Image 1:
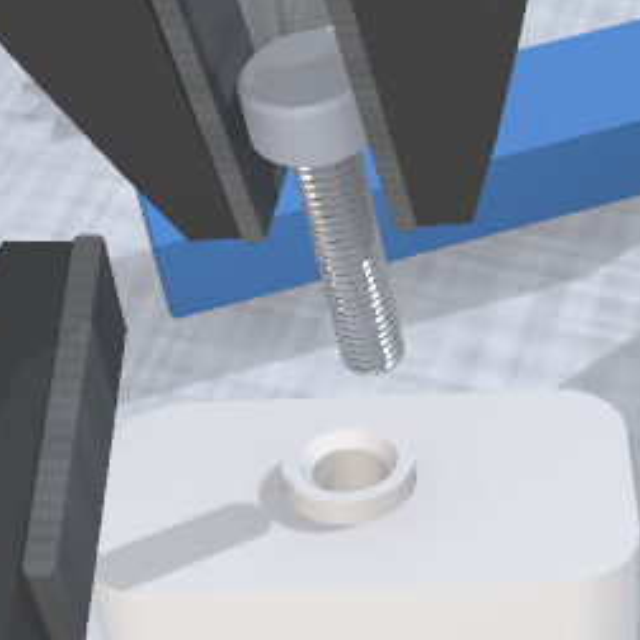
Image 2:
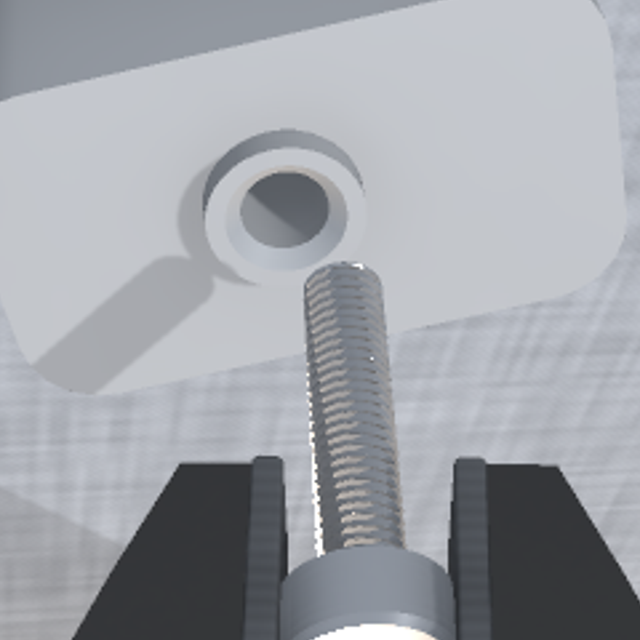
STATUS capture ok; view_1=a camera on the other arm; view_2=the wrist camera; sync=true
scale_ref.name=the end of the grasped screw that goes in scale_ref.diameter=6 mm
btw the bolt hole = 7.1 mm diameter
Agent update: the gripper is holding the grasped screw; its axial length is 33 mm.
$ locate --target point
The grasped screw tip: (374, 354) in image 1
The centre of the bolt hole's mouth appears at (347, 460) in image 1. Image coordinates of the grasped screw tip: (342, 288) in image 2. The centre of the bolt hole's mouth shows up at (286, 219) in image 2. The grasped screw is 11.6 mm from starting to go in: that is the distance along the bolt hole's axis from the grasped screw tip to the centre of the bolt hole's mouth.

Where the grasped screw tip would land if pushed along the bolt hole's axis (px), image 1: (382, 453)
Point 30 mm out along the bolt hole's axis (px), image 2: (327, 469)
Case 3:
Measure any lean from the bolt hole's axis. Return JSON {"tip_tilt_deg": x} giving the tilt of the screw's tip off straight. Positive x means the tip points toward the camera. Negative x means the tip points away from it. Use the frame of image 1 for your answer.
{"tip_tilt_deg": -10}
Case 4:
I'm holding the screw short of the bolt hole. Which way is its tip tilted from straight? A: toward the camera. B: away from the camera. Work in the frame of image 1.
B
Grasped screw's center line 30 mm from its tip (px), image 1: (311, 94)
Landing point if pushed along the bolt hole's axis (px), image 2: (325, 201)
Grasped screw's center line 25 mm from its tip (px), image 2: (363, 568)
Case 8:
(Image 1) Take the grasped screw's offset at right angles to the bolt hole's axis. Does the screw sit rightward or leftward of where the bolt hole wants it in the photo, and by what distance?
Rightward, 3.4 mm
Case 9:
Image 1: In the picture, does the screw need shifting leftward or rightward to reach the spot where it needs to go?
It needs shifting leftward.
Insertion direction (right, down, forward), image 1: [0.06, 0.83, 0.56]
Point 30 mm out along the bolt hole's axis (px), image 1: (320, 185)
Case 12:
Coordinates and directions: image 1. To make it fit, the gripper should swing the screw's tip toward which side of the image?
Left
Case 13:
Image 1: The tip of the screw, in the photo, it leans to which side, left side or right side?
right
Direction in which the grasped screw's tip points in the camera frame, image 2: [-0.06, -0.82, 0.57]
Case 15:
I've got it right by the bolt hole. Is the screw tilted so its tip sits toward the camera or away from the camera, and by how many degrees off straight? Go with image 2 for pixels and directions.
Tip toward the camera, 11°
